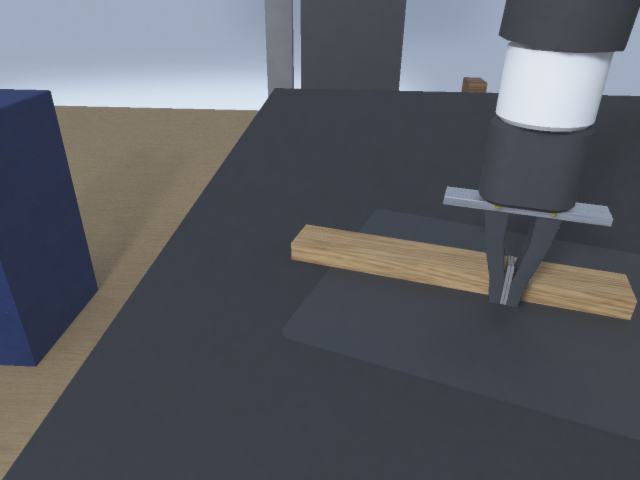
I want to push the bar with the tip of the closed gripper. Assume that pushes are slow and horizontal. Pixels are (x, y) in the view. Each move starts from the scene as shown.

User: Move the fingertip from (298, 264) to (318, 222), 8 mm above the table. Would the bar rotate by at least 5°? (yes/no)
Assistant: yes

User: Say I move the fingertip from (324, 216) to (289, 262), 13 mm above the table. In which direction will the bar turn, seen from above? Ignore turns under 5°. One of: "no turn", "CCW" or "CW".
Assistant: CCW

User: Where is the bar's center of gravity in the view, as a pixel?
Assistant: (448, 266)
